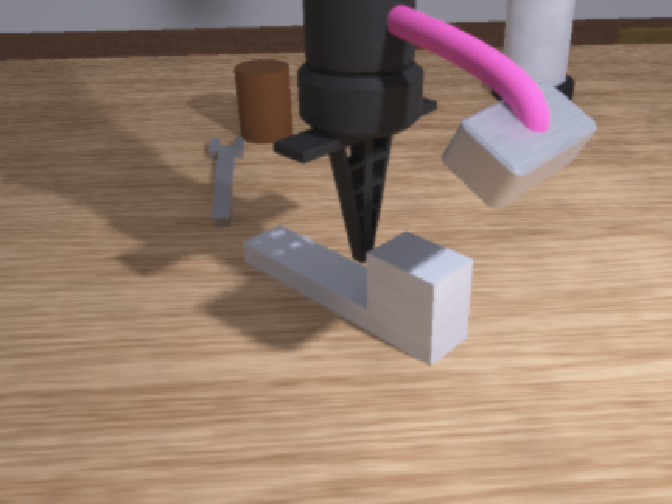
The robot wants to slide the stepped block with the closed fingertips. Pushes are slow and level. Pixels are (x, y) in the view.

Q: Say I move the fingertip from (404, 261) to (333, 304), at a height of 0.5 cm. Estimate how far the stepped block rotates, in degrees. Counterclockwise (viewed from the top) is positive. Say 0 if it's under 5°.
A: 34
